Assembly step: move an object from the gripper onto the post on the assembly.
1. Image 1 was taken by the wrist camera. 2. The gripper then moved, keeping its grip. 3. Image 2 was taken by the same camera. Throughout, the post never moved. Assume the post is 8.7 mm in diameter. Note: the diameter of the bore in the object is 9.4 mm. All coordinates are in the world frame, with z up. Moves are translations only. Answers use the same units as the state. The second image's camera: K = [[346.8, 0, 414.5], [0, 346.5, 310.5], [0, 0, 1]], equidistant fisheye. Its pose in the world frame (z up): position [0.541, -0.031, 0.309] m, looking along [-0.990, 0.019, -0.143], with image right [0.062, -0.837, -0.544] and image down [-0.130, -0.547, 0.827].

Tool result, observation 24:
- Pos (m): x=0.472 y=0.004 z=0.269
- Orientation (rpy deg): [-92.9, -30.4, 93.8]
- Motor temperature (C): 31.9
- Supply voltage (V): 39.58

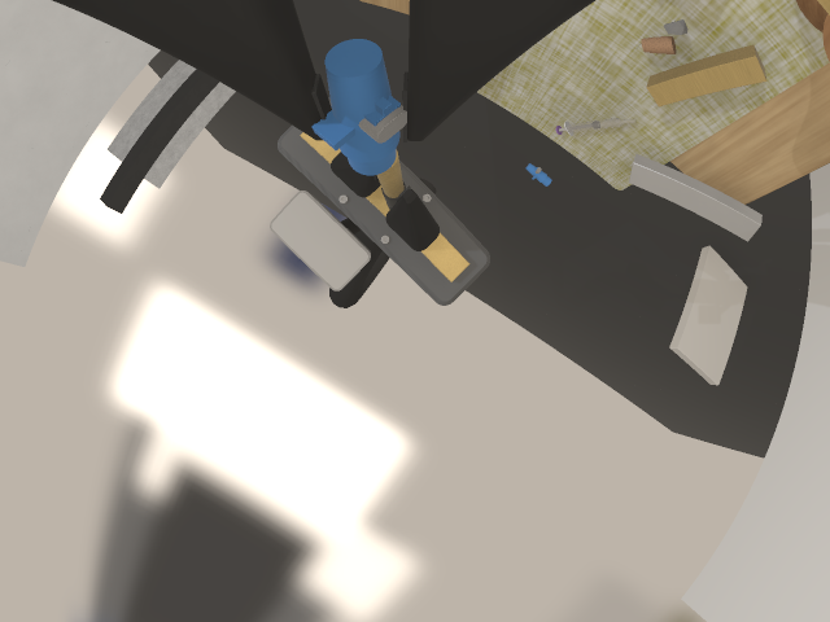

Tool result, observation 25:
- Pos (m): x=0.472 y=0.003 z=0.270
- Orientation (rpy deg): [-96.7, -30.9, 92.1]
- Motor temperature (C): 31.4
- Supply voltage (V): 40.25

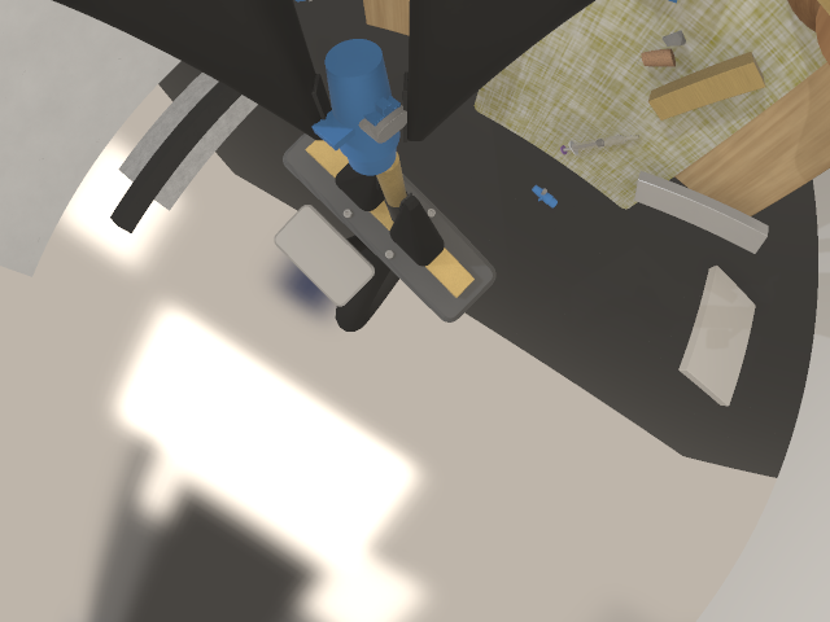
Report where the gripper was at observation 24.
x=0.472 y=0.004 z=0.269

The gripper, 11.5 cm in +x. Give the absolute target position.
x=0.587 y=0.003 z=0.270

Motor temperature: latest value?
31.4 C

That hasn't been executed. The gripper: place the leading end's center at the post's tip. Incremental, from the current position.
x=-0.010 y=0.000 z=-0.006
